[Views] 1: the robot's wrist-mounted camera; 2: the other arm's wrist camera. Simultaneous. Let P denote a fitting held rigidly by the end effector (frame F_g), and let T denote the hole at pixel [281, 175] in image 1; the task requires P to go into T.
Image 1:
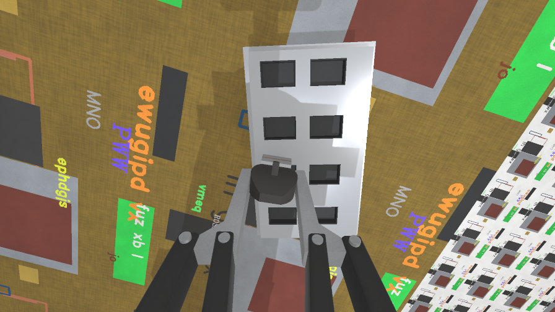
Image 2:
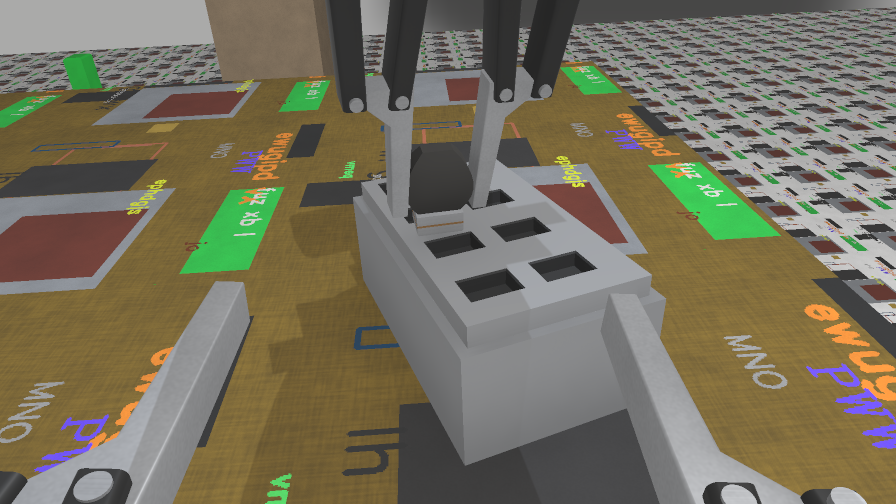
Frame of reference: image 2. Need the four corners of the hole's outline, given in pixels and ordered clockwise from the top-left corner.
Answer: (425, 242), (470, 232), (483, 246), (437, 257)
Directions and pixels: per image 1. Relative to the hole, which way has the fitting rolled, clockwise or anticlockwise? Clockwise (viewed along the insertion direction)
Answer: clockwise
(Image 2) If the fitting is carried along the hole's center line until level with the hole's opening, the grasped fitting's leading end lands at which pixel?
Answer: (438, 235)
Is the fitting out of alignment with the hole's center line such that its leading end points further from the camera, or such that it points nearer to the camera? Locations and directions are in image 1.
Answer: nearer
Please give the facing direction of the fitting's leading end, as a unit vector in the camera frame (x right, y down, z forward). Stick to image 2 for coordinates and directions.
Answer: [0.00, 0.77, 0.64]
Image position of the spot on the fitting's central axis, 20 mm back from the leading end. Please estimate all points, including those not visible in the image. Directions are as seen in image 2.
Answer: (437, 184)
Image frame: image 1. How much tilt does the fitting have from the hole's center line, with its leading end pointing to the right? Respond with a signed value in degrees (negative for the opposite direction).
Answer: 0
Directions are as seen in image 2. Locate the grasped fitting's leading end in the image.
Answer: (437, 224)
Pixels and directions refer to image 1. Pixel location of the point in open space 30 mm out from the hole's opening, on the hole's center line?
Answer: (279, 195)
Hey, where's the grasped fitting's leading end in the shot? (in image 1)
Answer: (276, 164)
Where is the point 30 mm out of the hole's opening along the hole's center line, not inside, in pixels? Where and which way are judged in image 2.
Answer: (451, 175)
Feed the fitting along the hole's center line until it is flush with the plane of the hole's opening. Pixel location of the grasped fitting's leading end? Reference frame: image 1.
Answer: (276, 161)
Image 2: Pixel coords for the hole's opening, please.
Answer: (454, 244)
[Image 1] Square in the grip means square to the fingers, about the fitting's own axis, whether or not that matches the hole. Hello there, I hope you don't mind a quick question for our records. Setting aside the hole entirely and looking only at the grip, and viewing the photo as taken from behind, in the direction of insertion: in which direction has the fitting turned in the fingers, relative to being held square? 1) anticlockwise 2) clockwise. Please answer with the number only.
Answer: 2
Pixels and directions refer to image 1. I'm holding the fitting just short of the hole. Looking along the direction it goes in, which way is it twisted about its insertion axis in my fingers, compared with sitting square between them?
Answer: Clockwise
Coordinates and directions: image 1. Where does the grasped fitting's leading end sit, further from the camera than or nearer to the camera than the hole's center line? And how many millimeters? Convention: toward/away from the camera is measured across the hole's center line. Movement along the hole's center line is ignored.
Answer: 9.7 mm nearer
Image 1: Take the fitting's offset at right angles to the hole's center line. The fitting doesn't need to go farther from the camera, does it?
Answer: Yes, it does.
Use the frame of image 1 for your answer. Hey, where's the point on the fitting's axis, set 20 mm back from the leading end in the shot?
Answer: (273, 180)
